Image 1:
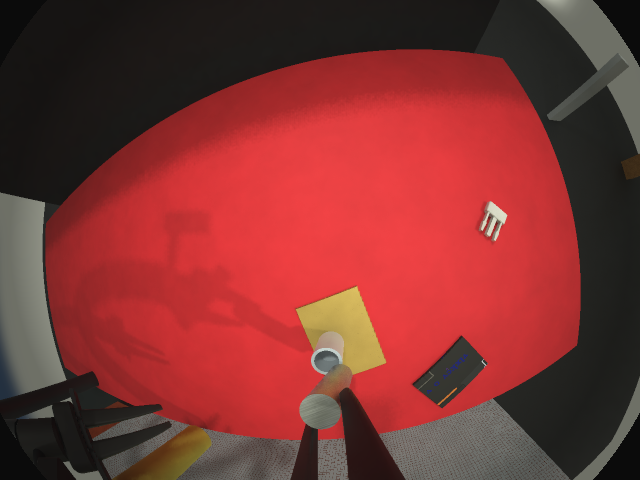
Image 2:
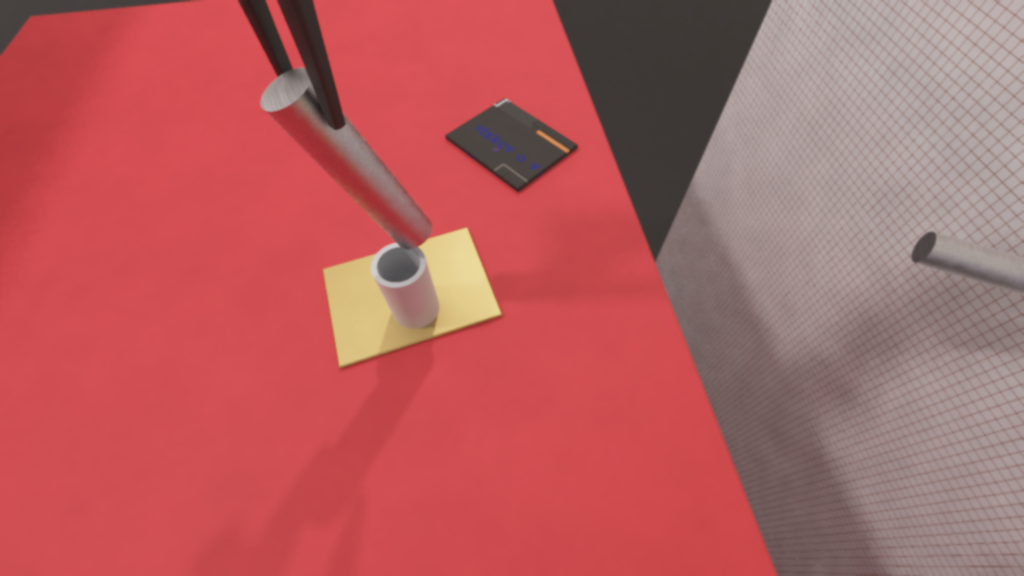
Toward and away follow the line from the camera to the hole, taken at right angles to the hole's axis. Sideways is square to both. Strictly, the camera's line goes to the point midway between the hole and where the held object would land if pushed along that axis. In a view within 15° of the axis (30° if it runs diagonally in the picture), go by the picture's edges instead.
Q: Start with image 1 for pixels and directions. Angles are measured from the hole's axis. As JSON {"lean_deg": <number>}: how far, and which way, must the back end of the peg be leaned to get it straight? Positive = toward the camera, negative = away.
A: {"lean_deg": -16}

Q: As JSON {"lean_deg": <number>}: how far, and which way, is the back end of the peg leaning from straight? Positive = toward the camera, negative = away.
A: {"lean_deg": 16}

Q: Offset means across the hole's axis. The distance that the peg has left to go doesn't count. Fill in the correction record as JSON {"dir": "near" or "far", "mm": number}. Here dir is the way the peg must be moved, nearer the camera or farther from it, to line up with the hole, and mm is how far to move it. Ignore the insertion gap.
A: {"dir": "near", "mm": 7.2}

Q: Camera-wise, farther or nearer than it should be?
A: Farther

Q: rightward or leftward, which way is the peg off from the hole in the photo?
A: rightward

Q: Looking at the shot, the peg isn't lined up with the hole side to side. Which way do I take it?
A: Left

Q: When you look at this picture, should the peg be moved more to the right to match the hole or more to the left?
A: left

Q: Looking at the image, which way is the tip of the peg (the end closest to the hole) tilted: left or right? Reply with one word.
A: right

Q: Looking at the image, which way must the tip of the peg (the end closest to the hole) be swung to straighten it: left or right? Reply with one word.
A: left

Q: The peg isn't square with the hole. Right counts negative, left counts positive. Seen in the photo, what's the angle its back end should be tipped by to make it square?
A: -6°
